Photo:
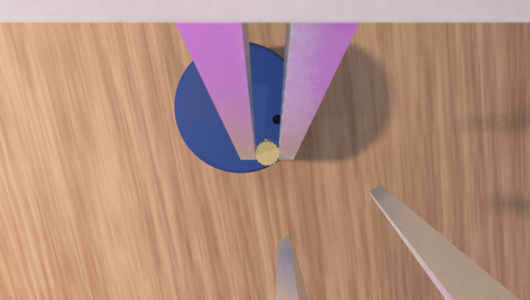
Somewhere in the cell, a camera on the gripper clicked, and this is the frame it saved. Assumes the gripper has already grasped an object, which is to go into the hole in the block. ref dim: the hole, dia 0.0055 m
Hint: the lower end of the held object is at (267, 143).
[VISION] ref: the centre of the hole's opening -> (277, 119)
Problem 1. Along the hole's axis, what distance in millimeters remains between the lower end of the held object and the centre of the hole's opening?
Unclear when looking along the axis: about 35 to 56 mm. A side view would settle it.
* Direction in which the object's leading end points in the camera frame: [0.00, -0.17, 0.99]
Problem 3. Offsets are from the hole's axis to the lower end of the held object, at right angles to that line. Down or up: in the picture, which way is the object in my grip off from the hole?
down
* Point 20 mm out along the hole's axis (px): (278, 122)
